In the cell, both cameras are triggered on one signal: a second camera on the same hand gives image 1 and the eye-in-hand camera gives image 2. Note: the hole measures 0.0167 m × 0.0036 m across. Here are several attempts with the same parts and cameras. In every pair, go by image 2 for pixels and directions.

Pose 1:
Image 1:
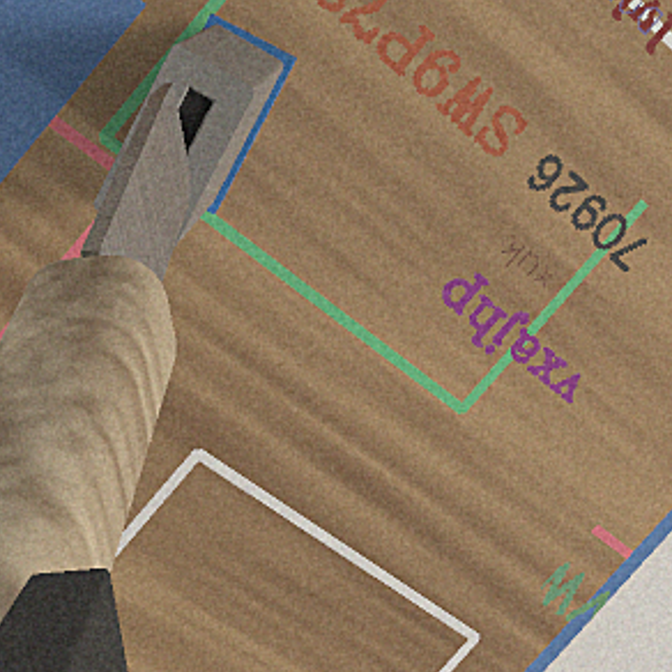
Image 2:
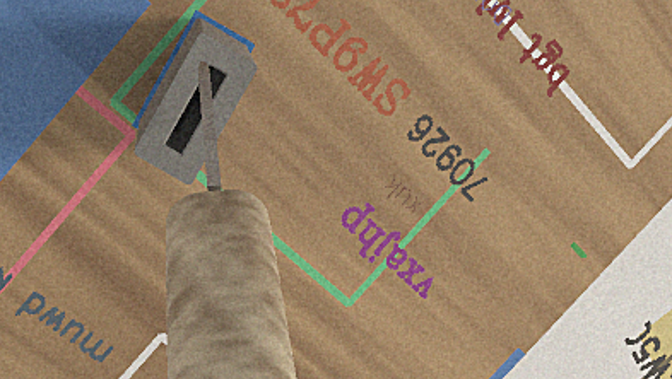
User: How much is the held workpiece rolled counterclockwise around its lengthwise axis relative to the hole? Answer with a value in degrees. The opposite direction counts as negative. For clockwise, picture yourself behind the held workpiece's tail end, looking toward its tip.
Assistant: 35.1
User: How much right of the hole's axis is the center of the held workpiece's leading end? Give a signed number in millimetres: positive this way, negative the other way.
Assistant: 1.9

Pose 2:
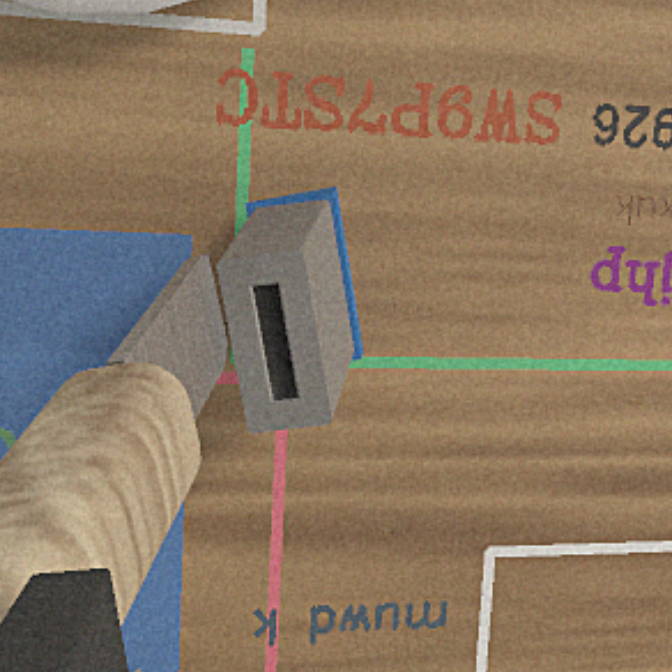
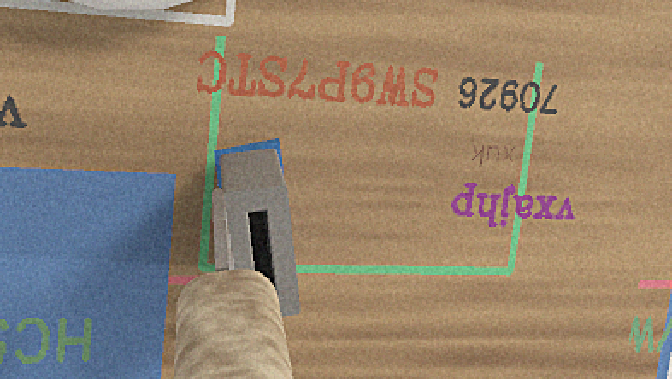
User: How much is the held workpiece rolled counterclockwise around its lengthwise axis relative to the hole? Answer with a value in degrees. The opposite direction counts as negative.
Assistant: 1.6
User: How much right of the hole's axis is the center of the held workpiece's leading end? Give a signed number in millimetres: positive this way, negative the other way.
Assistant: -7.4

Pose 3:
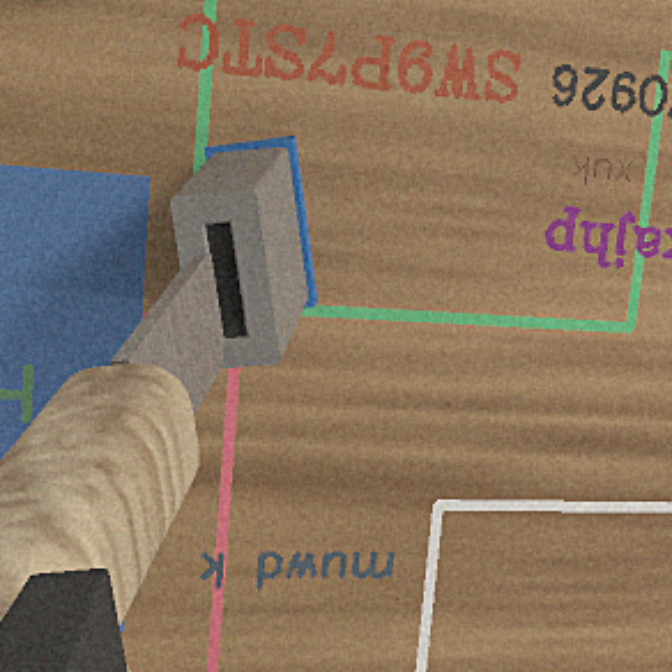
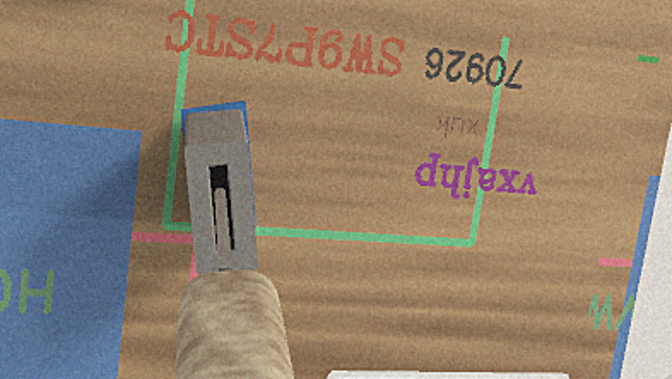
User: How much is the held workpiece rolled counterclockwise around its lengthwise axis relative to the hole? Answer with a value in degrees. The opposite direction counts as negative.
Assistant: 0.0
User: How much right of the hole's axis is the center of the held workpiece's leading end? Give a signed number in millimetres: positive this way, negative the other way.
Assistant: 0.0
